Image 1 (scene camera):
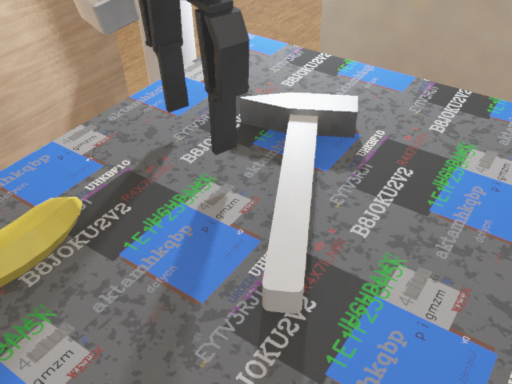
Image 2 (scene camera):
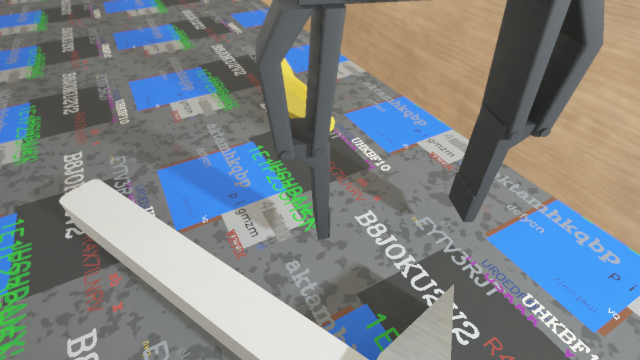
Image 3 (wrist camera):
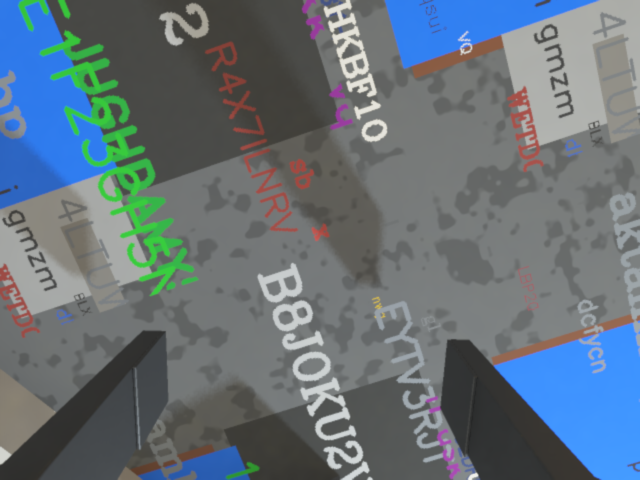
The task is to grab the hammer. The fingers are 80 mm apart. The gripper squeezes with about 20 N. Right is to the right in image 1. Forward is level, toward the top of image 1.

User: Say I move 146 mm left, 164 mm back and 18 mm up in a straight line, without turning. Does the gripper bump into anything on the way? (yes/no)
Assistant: no
